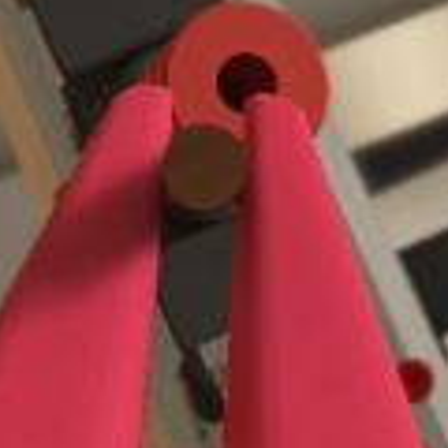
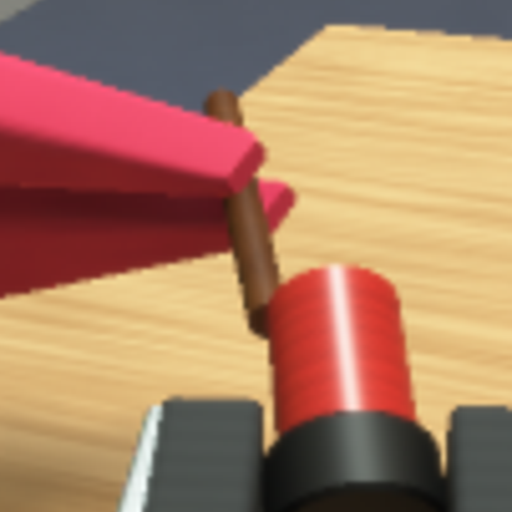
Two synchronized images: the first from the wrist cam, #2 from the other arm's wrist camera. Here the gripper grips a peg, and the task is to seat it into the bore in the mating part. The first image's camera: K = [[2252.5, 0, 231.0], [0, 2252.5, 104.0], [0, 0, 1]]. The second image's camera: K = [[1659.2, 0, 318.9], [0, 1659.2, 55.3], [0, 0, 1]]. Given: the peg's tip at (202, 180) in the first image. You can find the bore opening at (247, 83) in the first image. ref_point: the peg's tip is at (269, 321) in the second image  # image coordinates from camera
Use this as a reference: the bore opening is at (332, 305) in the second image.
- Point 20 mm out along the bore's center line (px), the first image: (322, 11)
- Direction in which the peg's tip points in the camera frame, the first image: [-0.01, 0.05, 1.00]
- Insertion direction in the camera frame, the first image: [-0.23, 0.22, 0.95]
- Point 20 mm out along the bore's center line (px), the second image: (314, 147)
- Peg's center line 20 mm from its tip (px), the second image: (244, 207)
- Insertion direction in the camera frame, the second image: [0.08, 0.68, -0.73]
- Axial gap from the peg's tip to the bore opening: 3.9 mm
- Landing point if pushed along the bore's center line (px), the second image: (271, 354)
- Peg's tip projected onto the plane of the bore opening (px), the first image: (190, 191)

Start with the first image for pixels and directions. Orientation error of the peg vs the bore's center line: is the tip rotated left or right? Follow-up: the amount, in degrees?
12° right

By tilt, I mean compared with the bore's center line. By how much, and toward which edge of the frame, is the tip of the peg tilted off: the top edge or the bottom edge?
10° toward the top edge

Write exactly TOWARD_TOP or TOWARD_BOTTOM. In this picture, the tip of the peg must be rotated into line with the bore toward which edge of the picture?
TOWARD_BOTTOM

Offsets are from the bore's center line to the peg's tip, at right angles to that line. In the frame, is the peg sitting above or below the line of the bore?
Below

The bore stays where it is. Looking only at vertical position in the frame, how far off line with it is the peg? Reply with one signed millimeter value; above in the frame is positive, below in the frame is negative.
-7.9 mm
